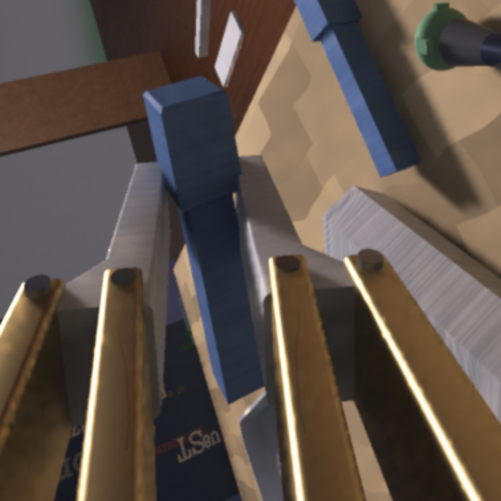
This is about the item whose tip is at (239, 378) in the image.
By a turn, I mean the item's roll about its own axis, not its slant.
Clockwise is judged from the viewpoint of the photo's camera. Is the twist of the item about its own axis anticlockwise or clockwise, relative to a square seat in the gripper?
anticlockwise
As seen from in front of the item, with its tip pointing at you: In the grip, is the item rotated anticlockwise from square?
no
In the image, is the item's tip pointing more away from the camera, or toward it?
away
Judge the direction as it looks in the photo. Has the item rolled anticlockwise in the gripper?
yes
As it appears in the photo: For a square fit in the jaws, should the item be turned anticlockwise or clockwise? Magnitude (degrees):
18 degrees clockwise
